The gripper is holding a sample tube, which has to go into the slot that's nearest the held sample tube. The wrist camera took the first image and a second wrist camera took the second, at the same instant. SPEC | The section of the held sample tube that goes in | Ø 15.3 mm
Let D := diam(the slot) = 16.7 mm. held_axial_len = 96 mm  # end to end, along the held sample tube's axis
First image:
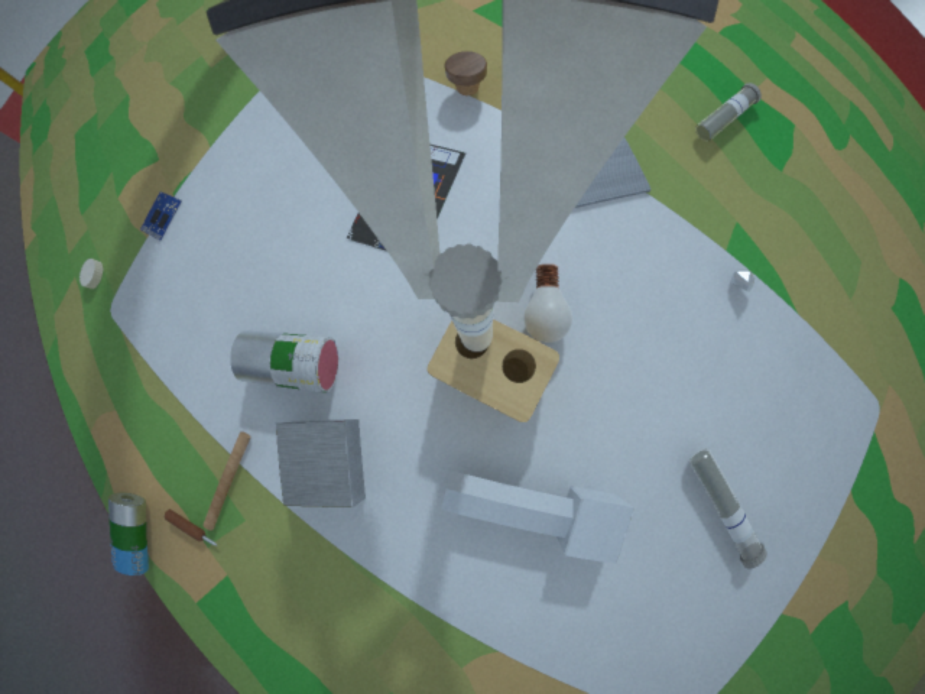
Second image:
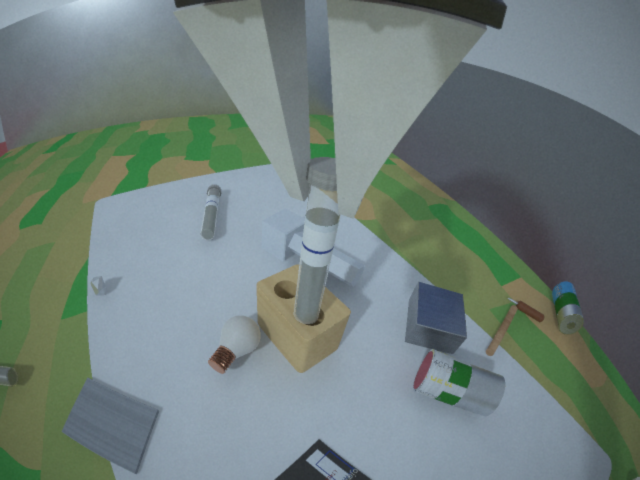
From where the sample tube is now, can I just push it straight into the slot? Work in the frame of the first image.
No. Shift the sample tube 2.5 mm to the left and 2.7 mm toward the bottom of the picture. Then guide it straight in.
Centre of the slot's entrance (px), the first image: (471, 342)
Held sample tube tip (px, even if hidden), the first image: (476, 336)
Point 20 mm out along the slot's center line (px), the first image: (469, 335)
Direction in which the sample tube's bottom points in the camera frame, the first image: [0.07, 0.13, 0.99]
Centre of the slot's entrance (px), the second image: (311, 314)
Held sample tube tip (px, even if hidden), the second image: (306, 315)
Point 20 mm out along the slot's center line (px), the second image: (315, 293)
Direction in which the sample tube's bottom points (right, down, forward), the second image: [-0.13, 0.79, 0.60]
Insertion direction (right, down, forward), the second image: [-0.13, 0.79, 0.60]
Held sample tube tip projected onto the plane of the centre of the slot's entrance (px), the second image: (305, 316)
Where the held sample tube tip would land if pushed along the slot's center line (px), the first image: (476, 336)
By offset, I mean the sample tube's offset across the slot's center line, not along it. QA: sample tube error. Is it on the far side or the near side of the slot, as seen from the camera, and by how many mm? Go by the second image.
Near side, 2.0 mm
